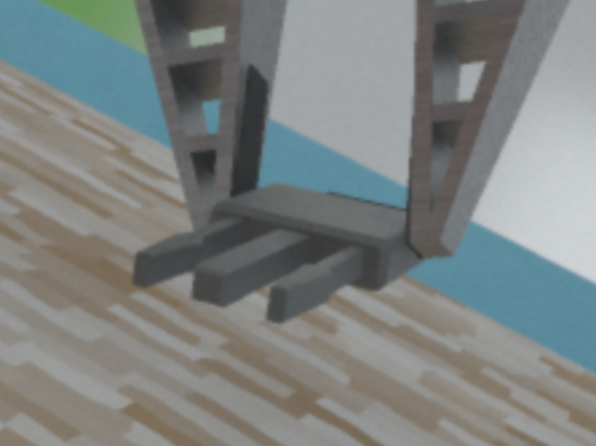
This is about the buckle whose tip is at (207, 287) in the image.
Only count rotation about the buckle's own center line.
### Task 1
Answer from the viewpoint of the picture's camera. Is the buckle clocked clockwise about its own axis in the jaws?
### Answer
Yes
